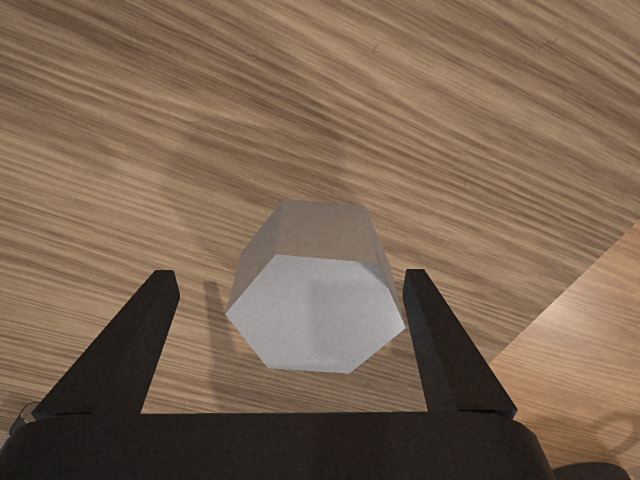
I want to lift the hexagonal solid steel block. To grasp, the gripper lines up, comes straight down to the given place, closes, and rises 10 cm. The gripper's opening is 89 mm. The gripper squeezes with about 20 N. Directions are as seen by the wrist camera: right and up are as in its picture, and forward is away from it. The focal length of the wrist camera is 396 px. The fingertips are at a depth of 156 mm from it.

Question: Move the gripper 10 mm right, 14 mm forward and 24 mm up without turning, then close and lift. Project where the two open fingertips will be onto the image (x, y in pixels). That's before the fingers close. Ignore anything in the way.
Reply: [211, 222] and [419, 222]

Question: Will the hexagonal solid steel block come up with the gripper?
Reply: No

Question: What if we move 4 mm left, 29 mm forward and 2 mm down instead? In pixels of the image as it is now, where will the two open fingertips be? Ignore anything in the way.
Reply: [191, 280] and [382, 279]

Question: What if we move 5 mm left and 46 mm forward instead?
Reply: [200, 272] and [375, 272]

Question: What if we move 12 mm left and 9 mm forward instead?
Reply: [156, 280] and [371, 279]

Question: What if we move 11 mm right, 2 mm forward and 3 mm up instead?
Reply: [207, 274] and [431, 273]

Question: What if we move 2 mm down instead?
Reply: [177, 289] and [404, 288]

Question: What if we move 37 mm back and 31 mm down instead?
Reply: [133, 399] and [429, 396]
